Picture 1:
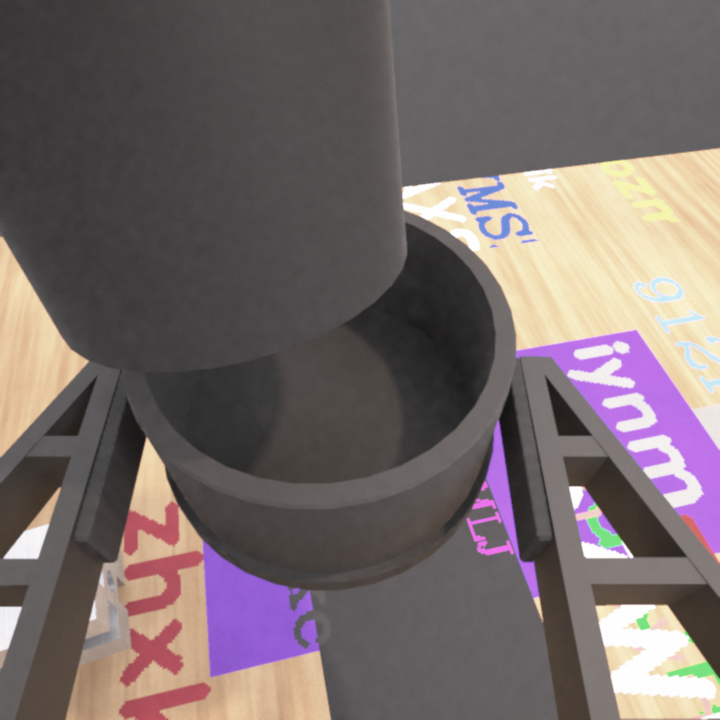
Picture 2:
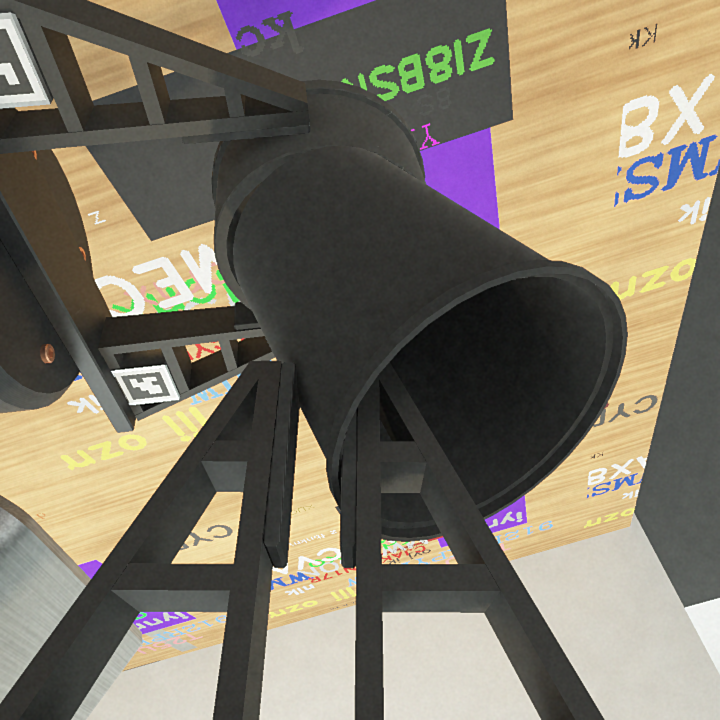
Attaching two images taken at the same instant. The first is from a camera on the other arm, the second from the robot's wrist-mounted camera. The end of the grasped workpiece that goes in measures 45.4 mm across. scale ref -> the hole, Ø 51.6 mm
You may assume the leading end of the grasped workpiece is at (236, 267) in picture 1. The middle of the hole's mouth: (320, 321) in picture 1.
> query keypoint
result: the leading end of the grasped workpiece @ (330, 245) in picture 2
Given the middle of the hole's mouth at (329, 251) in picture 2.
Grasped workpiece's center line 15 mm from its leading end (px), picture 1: (202, 153)
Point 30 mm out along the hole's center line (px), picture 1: (304, 142)
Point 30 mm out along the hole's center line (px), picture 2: (342, 335)
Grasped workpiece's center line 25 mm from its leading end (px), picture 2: (378, 298)
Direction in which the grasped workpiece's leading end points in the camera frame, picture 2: [-0.43, -0.56, 0.71]
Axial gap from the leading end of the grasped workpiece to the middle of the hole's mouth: 11 mm
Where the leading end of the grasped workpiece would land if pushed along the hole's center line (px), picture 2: (326, 217)
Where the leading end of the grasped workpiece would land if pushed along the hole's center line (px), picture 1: (250, 321)
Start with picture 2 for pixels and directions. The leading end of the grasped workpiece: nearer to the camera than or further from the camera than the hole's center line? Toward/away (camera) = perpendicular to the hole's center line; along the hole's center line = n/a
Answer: Nearer
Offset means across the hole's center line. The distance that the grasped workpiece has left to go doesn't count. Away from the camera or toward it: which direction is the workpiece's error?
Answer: Toward the camera.
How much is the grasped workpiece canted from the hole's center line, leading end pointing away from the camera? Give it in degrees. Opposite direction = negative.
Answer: +8
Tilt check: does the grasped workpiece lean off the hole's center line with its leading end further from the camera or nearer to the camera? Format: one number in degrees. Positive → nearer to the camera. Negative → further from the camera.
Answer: -8
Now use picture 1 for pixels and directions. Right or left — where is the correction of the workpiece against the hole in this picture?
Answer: Right
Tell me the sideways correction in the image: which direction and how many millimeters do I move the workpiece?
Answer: Right, 10 mm
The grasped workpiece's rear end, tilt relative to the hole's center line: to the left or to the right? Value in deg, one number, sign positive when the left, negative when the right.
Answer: +4
